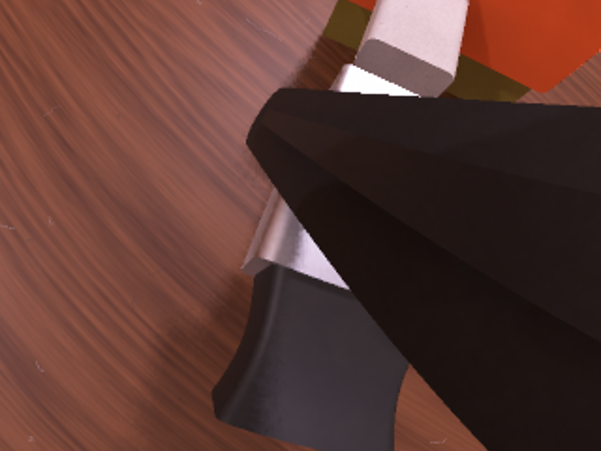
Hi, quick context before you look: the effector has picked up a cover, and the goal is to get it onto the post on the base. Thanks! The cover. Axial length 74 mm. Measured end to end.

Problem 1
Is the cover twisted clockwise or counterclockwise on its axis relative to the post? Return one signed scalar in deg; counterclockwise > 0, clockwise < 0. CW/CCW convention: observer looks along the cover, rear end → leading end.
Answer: -1
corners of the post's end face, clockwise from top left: (369, 35), (458, 76), (432, 102), (351, 66)
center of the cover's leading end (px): (392, 112)
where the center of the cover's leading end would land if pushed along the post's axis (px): (405, 67)
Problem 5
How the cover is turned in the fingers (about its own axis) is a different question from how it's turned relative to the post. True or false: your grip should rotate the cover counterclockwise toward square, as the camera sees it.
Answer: False
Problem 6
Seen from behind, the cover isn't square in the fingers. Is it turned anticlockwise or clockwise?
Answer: anticlockwise
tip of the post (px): (403, 71)
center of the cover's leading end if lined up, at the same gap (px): (390, 115)
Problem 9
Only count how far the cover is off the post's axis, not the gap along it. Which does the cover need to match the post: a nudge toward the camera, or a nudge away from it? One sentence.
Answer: It needs a nudge away from the camera.
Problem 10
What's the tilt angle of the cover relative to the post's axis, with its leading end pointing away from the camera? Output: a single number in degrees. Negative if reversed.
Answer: 0
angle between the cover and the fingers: 64 degrees
